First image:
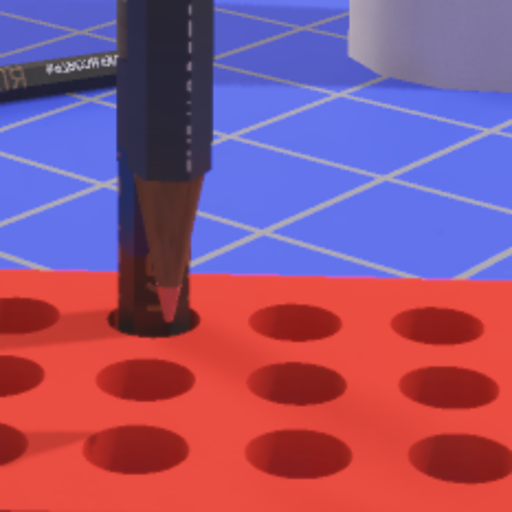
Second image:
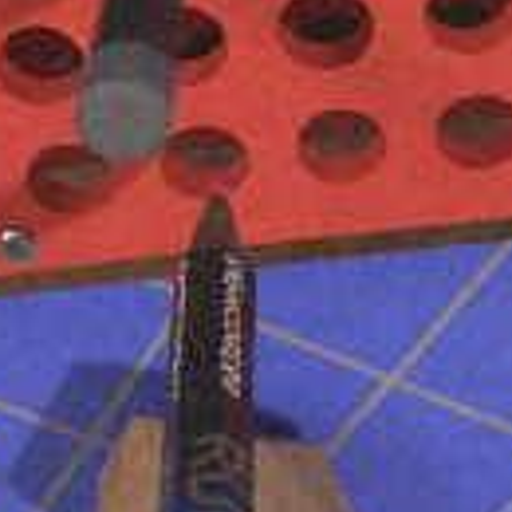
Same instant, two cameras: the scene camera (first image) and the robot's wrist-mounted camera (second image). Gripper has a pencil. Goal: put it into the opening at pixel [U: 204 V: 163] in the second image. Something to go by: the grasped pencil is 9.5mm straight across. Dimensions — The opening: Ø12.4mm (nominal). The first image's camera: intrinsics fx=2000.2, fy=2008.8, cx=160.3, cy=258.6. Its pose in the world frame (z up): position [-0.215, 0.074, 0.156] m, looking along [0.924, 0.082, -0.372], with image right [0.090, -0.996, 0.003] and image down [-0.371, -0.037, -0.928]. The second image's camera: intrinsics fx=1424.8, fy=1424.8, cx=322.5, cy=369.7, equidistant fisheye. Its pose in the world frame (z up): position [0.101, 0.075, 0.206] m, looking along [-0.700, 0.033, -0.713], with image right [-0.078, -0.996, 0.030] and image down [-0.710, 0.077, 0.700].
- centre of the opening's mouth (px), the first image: (135, 449)
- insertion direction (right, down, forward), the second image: [-0.03, -0.70, 0.71]
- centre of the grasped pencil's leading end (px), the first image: (168, 320)
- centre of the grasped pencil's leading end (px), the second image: (218, 180)
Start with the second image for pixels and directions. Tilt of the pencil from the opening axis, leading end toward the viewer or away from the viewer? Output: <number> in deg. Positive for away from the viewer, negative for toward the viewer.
0
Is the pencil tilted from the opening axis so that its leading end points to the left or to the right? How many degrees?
0°
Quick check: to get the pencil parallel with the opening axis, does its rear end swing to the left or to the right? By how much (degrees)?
0°
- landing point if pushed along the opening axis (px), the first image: (168, 423)
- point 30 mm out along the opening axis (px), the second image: (196, 312)
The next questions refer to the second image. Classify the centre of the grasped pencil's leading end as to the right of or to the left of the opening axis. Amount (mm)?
1.9 mm right
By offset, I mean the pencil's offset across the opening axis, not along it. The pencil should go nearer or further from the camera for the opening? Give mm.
Further, 7.2 mm.
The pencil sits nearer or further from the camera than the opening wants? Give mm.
Nearer, 7.2 mm.
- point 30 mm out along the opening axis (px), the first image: (135, 202)
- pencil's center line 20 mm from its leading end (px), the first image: (169, 154)
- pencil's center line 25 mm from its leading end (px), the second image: (212, 315)
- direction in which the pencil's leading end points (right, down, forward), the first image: [0.00, 0.93, 0.37]
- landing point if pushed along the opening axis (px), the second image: (221, 120)
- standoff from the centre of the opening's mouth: 13.2 mm
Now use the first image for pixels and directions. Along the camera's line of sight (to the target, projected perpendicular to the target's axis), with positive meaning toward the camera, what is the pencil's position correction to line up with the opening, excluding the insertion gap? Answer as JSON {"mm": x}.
{"mm": 6.4}
